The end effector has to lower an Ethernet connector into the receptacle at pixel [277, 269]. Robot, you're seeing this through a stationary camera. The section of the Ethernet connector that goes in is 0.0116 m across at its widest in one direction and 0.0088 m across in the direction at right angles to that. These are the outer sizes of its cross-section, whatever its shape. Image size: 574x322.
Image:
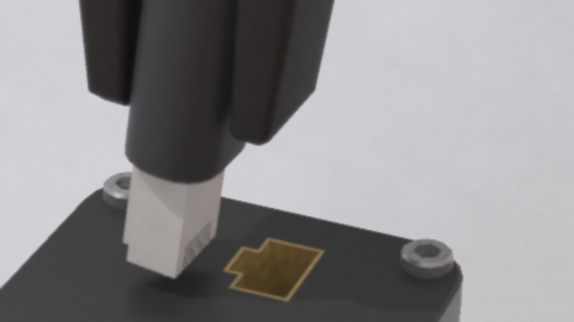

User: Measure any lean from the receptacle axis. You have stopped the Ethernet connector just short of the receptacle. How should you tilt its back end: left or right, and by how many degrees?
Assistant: Left, 7°
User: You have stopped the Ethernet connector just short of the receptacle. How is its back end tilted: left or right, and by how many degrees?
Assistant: Right, 7°
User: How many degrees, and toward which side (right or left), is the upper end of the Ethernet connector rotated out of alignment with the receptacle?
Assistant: 7° to the right
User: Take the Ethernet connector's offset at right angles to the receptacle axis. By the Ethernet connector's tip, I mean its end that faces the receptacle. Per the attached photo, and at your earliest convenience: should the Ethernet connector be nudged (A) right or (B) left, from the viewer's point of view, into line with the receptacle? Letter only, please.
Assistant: A
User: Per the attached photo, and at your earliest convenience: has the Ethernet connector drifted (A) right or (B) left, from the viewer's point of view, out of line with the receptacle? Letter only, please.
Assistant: B
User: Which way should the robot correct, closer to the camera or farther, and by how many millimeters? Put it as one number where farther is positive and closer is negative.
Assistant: +1 mm
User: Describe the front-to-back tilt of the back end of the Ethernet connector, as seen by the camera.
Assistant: Leaning toward the camera
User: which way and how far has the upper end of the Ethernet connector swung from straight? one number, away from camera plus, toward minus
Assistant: -2°
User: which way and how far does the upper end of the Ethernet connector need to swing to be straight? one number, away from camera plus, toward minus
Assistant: +2°
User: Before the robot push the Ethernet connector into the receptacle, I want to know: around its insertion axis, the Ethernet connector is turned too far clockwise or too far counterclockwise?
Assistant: Too far clockwise
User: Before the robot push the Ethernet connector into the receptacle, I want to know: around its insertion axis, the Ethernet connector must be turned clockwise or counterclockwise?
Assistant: Counterclockwise
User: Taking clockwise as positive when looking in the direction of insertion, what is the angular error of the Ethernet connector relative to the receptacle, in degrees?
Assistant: 2°
